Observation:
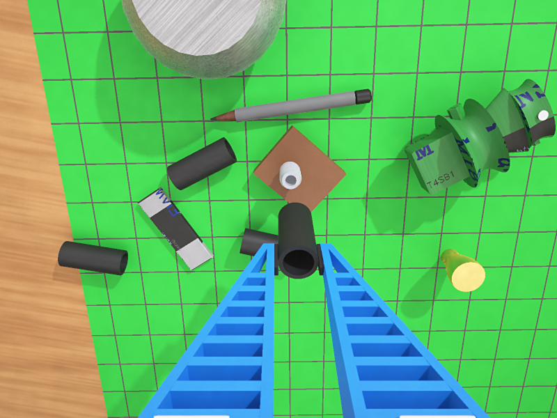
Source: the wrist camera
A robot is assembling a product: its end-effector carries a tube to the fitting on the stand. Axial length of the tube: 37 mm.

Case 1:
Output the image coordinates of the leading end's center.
(294, 217)
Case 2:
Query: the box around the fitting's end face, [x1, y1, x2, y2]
[282, 172, 299, 189]
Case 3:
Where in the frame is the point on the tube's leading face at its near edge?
(293, 202)
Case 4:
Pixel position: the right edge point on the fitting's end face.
(299, 179)
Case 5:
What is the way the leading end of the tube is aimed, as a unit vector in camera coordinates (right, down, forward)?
[0.00, -0.47, 0.88]
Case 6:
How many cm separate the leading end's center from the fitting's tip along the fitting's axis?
2.8 cm
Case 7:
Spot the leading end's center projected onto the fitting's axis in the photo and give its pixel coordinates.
(292, 196)
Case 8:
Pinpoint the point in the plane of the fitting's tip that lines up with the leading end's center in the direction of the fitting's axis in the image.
(292, 198)
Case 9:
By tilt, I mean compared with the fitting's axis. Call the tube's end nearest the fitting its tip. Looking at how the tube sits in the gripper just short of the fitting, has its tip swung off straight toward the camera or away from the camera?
Its tip has swung 9° toward the camera.
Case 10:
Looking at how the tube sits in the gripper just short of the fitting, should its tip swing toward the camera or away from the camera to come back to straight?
Its tip should swing 9° away from the camera.
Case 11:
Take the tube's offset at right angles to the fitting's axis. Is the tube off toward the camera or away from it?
away
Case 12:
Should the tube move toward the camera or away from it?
toward
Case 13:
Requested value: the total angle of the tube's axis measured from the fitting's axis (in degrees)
9
